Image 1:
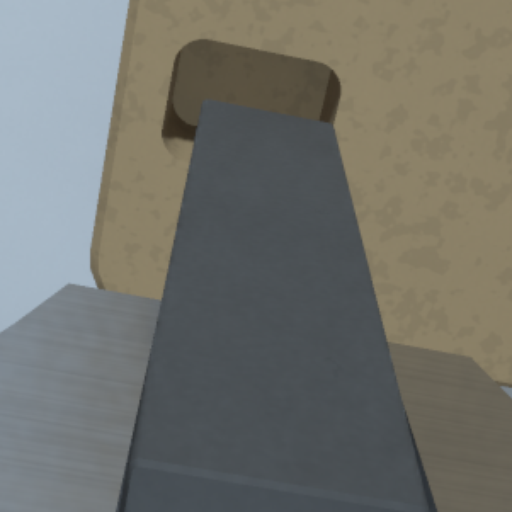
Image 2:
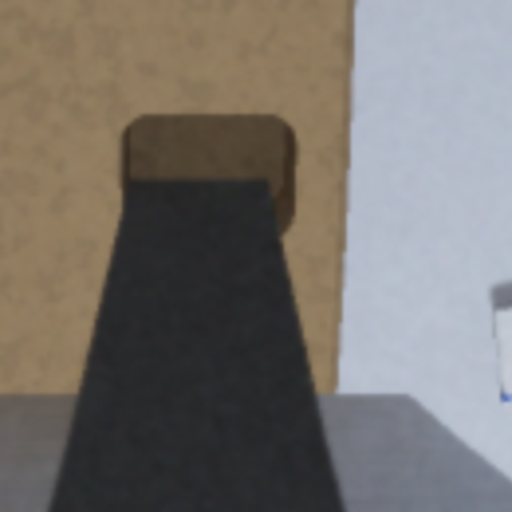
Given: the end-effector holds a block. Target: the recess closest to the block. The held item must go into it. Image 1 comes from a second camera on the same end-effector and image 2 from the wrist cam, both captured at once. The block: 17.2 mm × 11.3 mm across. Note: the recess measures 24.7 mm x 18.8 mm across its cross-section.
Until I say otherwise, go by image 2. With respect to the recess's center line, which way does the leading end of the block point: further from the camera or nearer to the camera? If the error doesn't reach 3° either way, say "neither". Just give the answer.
neither
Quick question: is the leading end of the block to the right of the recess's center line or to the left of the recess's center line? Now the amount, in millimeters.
Left, 1 mm
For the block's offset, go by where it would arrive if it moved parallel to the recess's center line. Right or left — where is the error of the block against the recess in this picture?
Left
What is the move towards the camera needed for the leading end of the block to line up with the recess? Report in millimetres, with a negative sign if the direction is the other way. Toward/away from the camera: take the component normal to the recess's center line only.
0
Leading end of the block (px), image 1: [260, 152]
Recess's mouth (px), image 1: [250, 112]
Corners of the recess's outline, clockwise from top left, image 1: [178, 33], [347, 67], [318, 187], [157, 156]
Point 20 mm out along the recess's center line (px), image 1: [249, 154]
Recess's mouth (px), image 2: [208, 178]
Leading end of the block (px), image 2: [198, 221]
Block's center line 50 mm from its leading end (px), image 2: [197, 415]
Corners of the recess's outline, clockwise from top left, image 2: [119, 113], [297, 113], [293, 242], [122, 242]
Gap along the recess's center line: 19 mm
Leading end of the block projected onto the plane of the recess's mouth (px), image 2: [198, 180]
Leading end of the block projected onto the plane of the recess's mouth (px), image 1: [260, 112]
